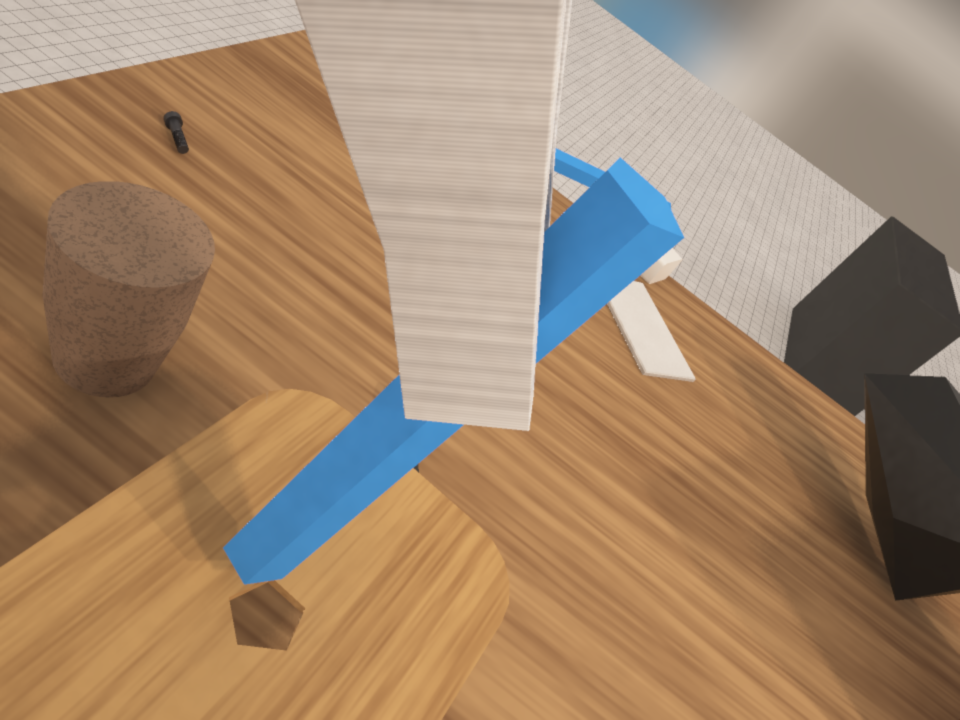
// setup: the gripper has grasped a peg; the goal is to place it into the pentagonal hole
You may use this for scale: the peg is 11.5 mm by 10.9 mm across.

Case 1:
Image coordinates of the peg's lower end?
(256, 554)
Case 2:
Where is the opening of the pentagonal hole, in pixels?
(266, 614)
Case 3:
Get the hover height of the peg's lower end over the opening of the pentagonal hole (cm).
0.72
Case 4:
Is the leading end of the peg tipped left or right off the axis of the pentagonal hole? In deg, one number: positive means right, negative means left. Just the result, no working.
-11
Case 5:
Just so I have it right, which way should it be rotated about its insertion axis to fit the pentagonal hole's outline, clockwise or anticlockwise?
Clockwise
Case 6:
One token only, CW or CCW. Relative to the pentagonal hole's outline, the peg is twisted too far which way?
CCW
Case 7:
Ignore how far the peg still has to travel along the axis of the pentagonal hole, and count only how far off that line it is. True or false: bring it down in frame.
True
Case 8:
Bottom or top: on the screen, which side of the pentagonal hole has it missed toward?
top
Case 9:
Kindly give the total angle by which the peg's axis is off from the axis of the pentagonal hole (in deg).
11
